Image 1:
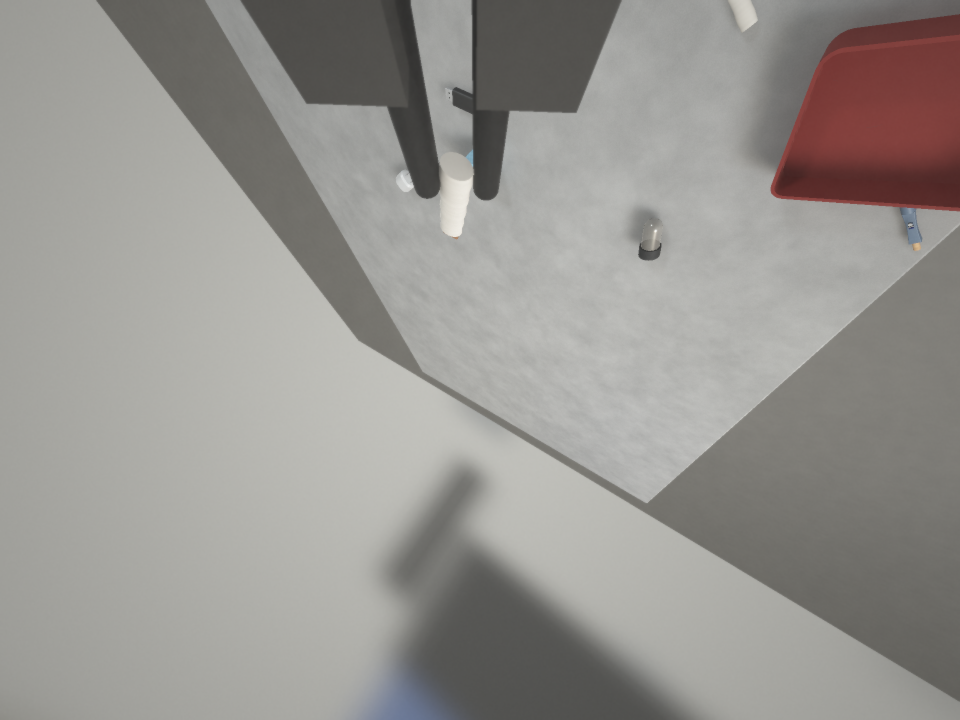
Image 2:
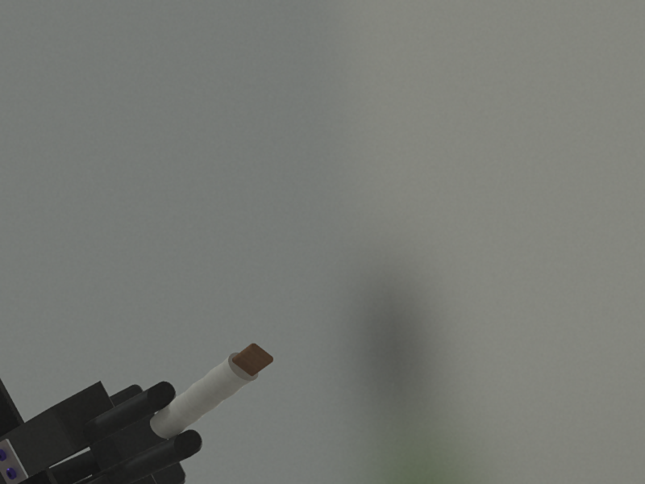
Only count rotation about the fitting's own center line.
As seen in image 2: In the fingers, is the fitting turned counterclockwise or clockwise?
counterclockwise
